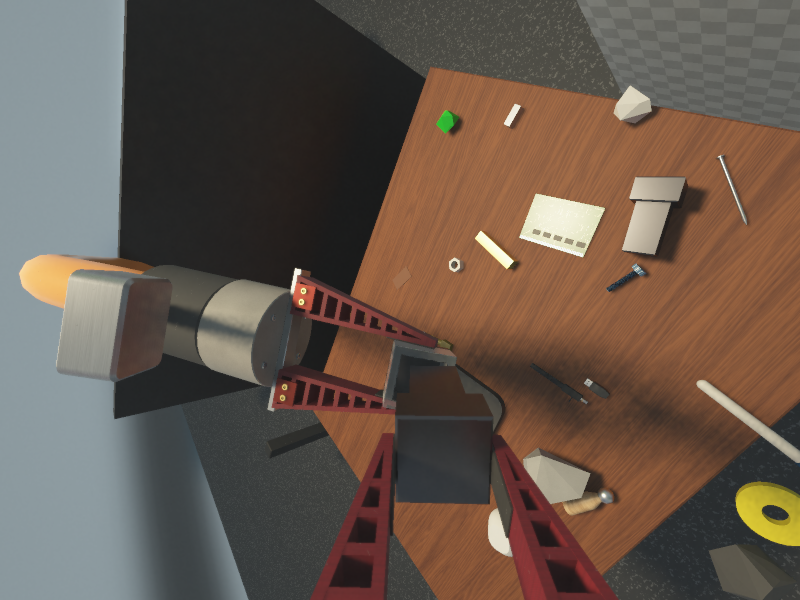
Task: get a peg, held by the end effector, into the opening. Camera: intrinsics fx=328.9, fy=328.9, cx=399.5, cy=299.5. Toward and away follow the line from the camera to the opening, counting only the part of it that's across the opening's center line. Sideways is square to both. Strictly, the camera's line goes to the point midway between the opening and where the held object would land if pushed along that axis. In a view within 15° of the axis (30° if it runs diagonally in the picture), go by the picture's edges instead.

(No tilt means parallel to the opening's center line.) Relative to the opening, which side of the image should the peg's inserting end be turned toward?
Left
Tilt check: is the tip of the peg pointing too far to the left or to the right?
right
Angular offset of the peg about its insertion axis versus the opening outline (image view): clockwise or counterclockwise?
counterclockwise
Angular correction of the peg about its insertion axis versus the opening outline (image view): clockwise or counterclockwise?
clockwise
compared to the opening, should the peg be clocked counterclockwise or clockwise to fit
clockwise
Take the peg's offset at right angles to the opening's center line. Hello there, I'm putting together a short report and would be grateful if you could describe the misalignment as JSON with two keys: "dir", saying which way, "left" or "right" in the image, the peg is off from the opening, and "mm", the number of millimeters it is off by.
{"dir": "right", "mm": 6}
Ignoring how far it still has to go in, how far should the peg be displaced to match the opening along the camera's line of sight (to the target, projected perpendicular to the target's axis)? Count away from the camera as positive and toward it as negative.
-5 mm
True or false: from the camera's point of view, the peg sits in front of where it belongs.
False
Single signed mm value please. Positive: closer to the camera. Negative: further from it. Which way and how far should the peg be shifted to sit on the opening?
5
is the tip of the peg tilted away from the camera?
no
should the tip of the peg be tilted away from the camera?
yes
